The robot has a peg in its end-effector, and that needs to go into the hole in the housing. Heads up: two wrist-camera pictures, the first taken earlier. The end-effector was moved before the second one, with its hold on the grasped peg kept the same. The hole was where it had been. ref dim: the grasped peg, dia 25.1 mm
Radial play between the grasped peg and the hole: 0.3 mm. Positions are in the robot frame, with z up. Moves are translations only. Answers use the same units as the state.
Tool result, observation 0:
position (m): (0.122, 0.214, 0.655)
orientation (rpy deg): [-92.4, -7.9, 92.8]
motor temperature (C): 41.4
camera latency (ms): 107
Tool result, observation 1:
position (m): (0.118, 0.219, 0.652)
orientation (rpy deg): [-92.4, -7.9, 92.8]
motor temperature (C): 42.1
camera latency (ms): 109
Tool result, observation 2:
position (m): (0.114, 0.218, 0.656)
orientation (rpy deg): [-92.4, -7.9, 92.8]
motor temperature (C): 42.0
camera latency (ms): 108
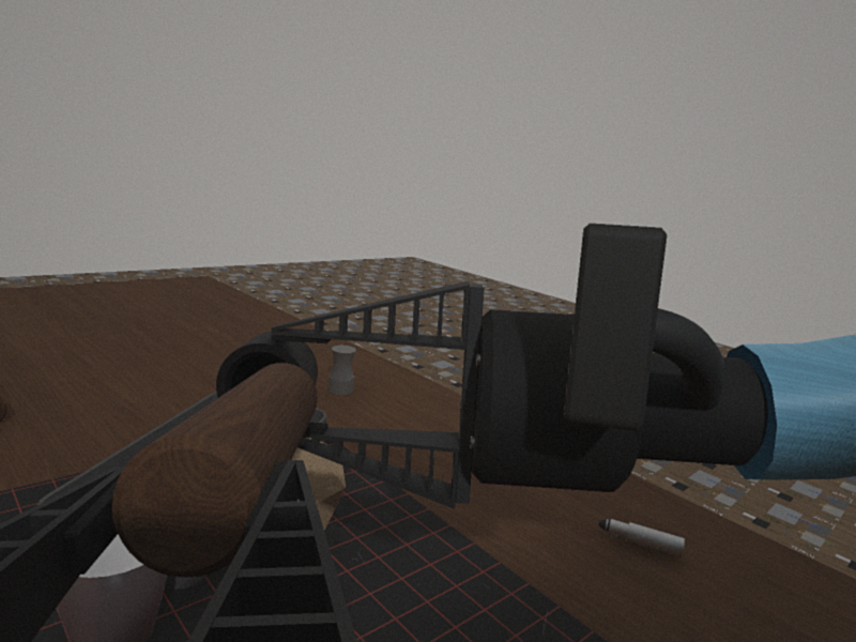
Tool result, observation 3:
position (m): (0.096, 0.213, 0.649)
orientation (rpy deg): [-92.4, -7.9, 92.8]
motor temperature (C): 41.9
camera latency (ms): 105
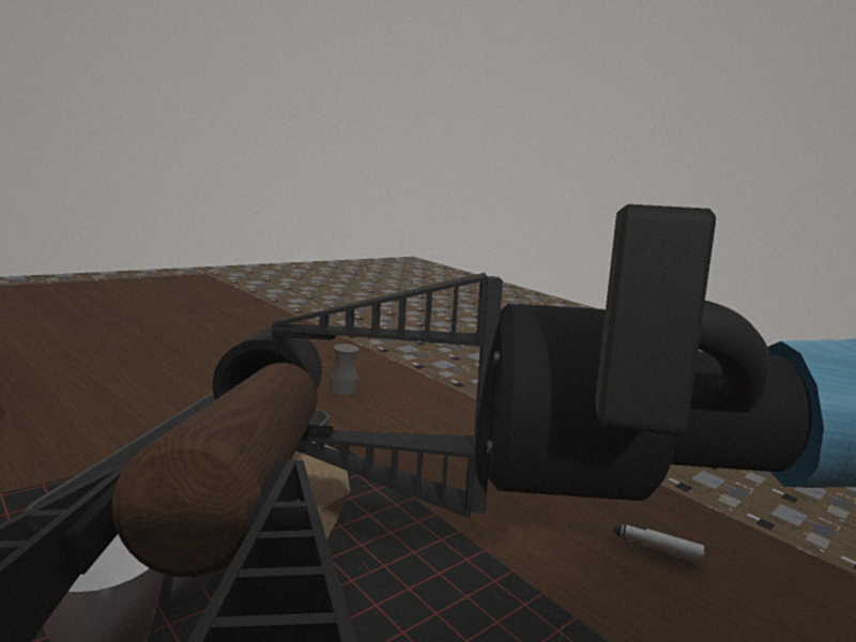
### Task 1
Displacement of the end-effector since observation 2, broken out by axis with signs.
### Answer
(-0.018, -0.005, -0.007)
